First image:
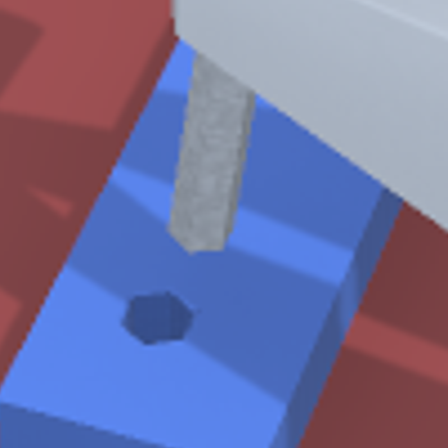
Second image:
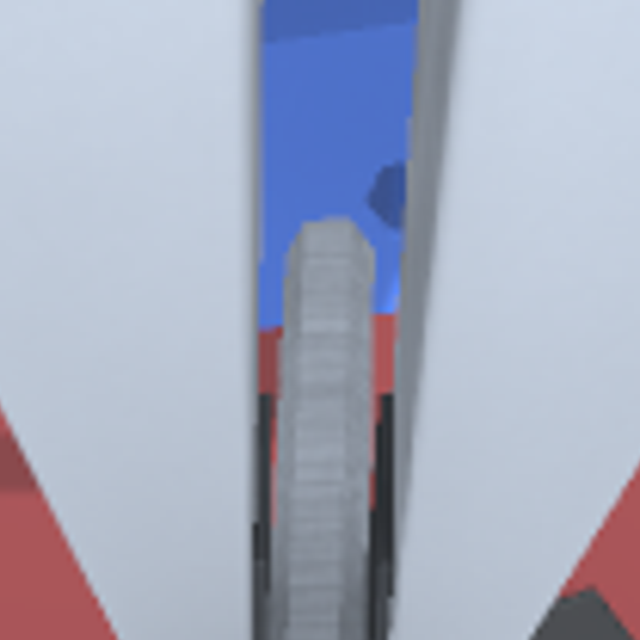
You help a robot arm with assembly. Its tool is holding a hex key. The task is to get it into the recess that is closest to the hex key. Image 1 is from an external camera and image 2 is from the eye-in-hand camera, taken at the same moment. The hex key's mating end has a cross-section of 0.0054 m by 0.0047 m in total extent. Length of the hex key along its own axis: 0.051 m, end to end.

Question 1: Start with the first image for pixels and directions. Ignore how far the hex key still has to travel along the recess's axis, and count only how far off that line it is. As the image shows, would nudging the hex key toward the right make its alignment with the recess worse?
Yes

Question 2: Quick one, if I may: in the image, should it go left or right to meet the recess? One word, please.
left

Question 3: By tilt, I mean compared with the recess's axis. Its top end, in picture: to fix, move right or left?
left

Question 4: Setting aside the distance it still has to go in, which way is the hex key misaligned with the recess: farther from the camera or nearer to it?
Farther

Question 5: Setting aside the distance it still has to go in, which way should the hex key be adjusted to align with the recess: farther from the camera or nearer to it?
Nearer
